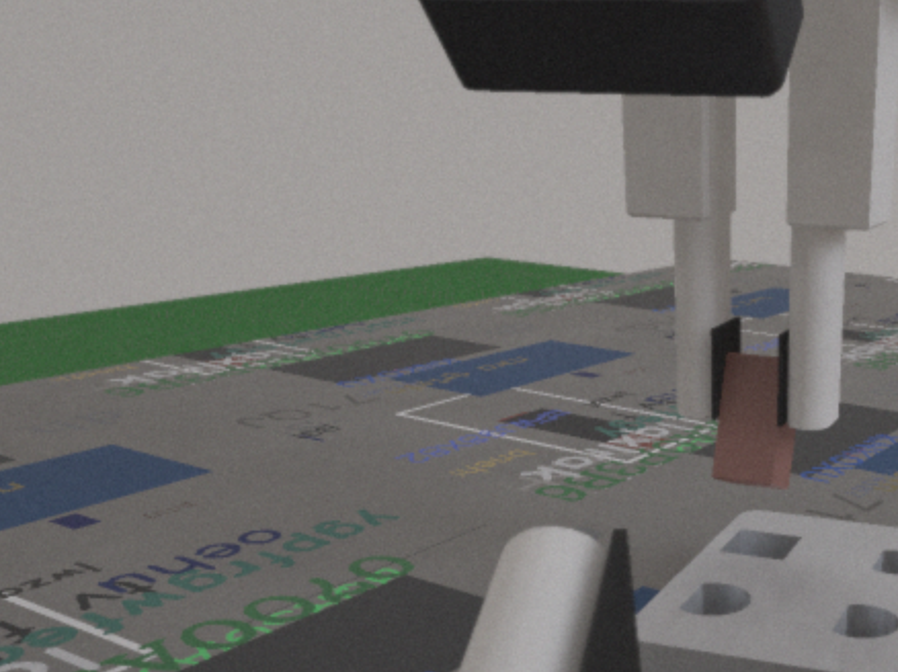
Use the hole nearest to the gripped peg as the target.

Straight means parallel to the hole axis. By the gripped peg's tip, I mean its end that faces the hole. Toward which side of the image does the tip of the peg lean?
Left
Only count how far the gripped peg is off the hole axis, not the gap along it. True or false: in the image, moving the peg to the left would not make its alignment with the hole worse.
False
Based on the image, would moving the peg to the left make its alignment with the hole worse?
Yes
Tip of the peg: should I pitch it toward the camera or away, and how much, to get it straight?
Away, 21°
